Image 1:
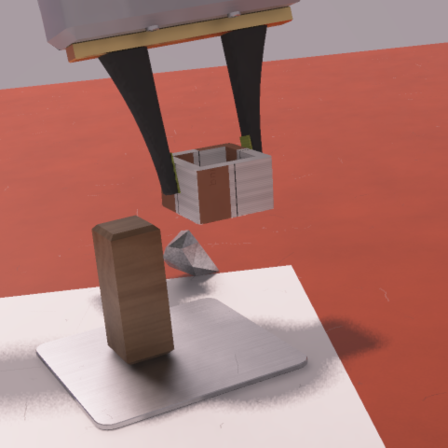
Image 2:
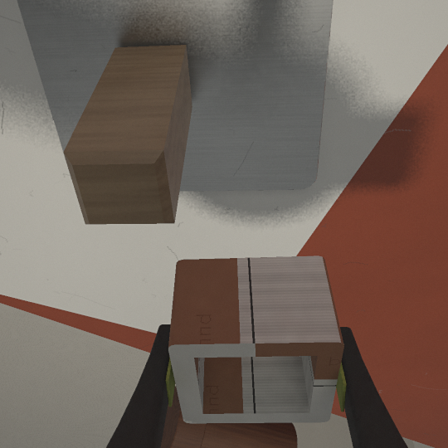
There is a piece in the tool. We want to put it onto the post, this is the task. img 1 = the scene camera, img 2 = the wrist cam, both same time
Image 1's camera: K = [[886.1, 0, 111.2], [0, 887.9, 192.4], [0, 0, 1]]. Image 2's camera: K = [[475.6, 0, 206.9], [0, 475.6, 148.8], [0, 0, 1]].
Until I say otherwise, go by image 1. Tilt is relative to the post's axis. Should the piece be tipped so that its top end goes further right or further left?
left

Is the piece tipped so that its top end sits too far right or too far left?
right

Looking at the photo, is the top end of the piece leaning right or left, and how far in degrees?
Right, 2°

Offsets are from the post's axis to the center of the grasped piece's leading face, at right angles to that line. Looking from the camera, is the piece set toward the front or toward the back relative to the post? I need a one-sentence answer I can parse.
It is set toward the front.

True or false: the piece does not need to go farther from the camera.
False

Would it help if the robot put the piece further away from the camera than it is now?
Yes

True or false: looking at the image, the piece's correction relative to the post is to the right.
False

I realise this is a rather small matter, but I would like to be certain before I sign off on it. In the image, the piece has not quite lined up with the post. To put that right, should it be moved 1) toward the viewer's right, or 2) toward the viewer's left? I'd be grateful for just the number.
2
